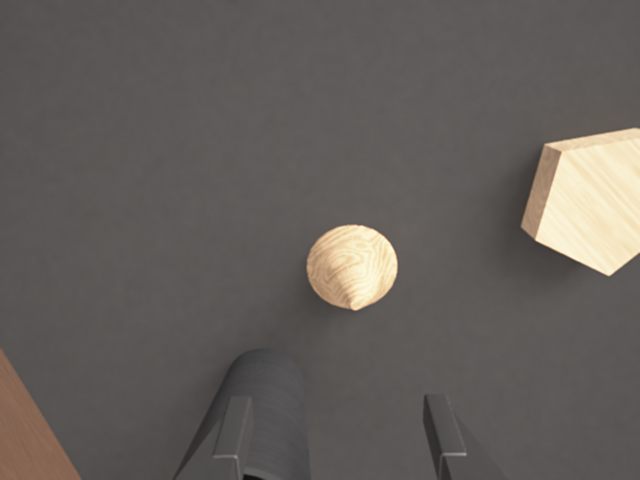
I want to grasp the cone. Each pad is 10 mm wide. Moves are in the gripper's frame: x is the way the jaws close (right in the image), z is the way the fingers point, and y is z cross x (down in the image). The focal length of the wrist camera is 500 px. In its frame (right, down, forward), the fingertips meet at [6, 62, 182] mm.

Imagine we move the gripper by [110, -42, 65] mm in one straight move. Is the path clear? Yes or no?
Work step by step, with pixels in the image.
Path of the gripper's tip: [337, 409] to [576, 233]
Height above the table: 99 mm to 34 mm
Nothing is in the way.
Answer: Yes

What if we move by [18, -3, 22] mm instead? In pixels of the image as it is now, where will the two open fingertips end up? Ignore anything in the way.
[303, 367] and [457, 365]

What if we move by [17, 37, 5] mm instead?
[304, 476] and [459, 474]

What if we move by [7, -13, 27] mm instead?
[278, 339] and [430, 337]

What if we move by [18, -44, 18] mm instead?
[299, 279] and [468, 276]

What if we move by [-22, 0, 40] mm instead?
[216, 350] and [357, 348]

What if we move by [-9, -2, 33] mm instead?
[243, 355] and [388, 353]

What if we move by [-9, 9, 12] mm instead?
[236, 409] and [393, 407]

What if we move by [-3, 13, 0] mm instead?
[248, 439] and [413, 437]
